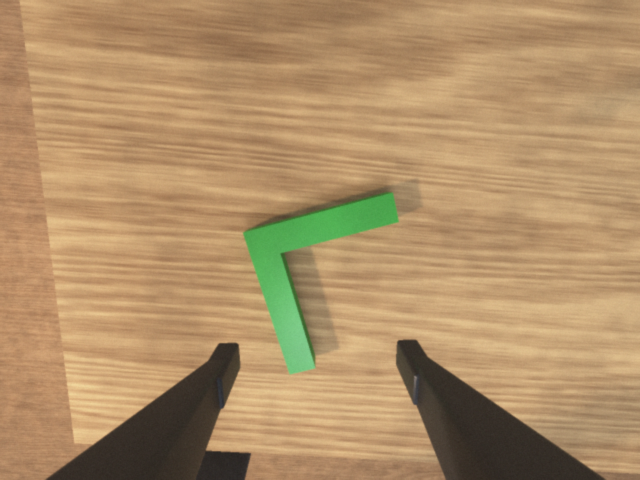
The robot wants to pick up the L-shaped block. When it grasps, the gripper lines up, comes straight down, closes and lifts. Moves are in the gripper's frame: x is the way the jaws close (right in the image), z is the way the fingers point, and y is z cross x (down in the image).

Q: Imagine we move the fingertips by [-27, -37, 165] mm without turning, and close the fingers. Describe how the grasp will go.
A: A finger hits the L-shaped block on the way in.

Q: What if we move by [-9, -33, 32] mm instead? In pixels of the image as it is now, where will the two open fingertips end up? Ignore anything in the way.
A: [235, 255] and [363, 254]

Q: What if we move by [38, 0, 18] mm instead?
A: [330, 329] and [463, 327]

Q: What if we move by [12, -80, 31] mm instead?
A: [273, 156] and [410, 154]
